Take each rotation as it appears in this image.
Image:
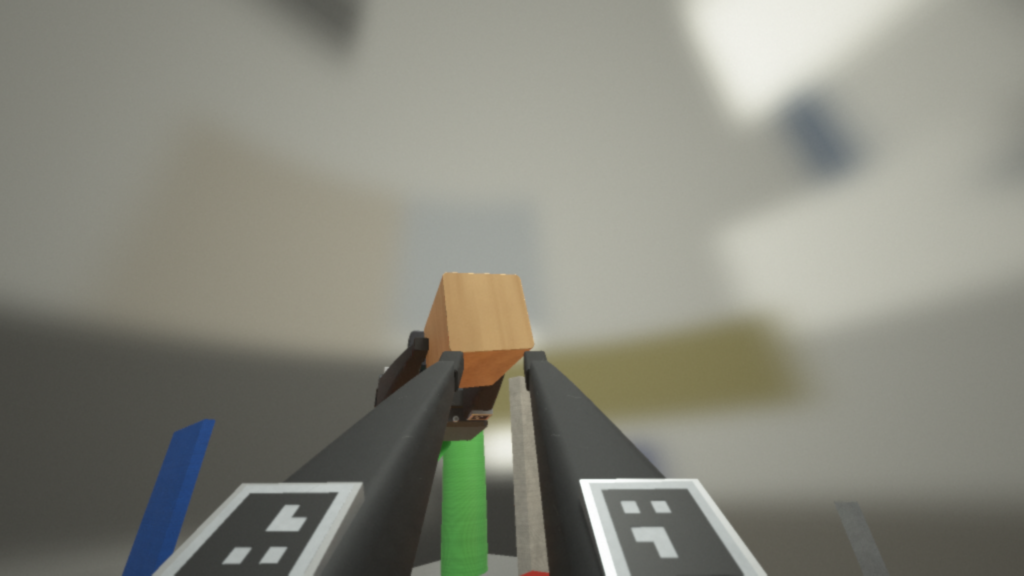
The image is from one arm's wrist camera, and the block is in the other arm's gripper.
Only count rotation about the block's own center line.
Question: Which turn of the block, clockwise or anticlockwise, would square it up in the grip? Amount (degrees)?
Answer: 7° clockwise
